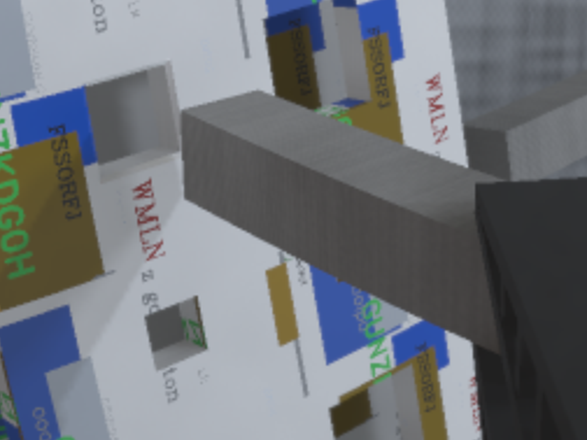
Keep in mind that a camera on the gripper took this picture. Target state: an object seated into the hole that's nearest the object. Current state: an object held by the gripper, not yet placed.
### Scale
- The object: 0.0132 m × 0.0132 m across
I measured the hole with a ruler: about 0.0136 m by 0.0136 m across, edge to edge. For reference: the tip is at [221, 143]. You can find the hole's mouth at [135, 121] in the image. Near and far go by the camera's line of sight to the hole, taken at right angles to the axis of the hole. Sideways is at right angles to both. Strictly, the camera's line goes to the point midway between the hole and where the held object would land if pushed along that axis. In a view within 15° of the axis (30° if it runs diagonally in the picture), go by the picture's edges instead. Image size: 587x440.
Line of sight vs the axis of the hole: 33°
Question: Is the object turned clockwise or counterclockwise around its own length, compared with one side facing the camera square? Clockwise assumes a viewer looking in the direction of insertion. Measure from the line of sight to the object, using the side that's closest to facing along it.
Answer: Counterclockwise
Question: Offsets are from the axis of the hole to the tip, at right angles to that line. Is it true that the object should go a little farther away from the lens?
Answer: No
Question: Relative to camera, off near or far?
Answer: Far
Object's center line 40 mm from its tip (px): [431, 235]
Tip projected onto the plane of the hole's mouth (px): [167, 129]
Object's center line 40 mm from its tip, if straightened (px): [427, 191]
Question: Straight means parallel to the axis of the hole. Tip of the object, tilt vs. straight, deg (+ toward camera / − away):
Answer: 4°
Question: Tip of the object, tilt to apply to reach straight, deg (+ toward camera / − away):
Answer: -4°
